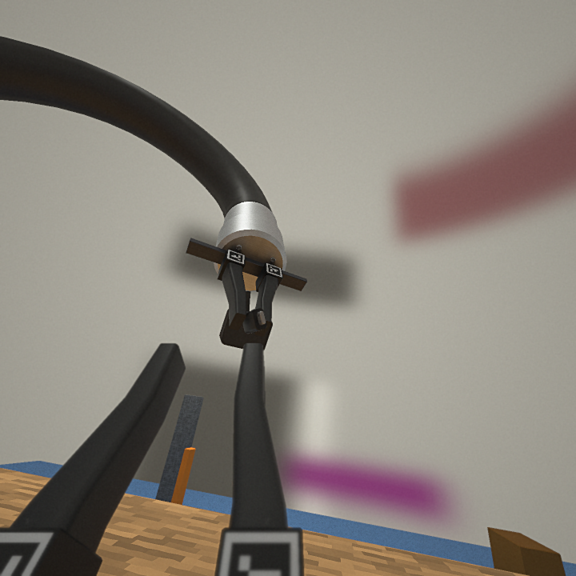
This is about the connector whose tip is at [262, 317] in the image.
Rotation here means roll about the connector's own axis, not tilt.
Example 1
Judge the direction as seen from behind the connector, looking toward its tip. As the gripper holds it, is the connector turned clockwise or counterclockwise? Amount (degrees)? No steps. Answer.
clockwise, 27°

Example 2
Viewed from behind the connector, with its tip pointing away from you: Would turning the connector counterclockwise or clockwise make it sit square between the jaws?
counterclockwise

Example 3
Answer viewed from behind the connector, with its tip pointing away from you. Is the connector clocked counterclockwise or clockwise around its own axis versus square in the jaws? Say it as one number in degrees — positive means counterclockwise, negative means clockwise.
-27
